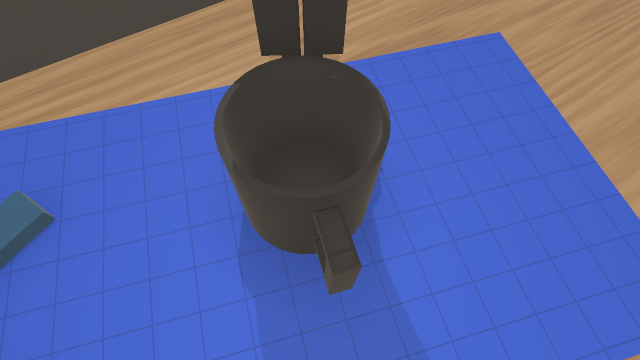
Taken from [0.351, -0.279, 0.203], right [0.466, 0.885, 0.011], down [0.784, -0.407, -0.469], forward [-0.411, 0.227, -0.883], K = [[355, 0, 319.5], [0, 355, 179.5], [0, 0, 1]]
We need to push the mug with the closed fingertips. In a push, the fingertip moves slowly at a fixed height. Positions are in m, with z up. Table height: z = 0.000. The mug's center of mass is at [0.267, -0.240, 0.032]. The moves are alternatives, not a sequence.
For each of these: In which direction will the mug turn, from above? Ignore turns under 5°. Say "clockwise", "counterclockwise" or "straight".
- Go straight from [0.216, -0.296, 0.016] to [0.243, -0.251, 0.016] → clockwise
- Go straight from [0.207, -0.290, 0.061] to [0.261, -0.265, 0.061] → counterclockwise
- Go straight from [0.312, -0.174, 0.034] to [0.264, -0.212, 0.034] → counterclockwise
